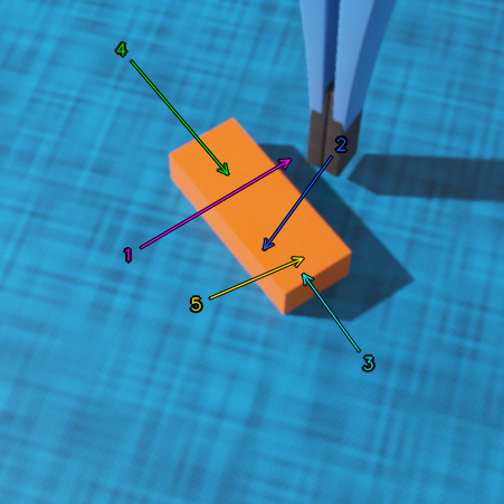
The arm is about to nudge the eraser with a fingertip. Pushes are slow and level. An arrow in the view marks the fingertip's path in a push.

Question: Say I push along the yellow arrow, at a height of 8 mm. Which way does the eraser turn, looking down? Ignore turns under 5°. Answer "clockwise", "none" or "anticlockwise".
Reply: anticlockwise
